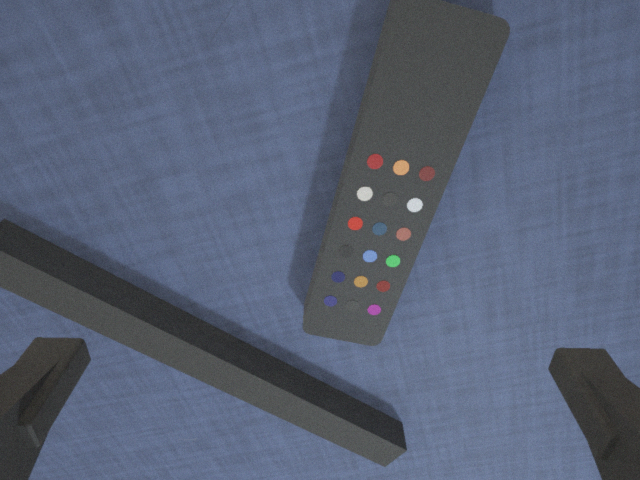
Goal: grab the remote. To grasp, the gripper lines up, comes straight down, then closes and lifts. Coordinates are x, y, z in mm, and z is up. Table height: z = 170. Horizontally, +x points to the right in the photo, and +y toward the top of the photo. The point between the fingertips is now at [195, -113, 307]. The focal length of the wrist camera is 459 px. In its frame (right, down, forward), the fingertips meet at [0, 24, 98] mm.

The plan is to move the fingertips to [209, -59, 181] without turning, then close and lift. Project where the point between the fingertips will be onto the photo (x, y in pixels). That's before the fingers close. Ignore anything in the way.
[359, 17]

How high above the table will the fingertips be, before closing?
11 mm

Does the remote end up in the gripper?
No.

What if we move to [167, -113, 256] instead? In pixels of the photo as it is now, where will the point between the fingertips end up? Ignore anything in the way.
[233, 232]

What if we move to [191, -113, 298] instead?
[302, 325]

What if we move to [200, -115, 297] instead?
[341, 328]
